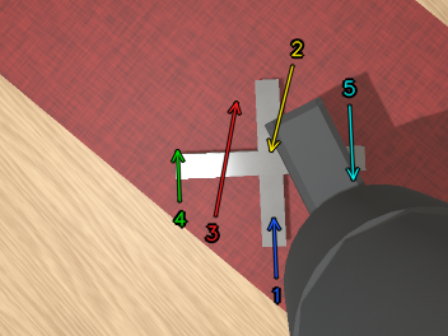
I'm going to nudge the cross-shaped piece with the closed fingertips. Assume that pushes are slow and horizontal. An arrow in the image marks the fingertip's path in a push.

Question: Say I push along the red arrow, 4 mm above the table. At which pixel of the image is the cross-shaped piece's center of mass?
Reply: (270, 161)

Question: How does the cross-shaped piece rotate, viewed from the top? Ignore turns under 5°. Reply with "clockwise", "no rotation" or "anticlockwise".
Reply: clockwise
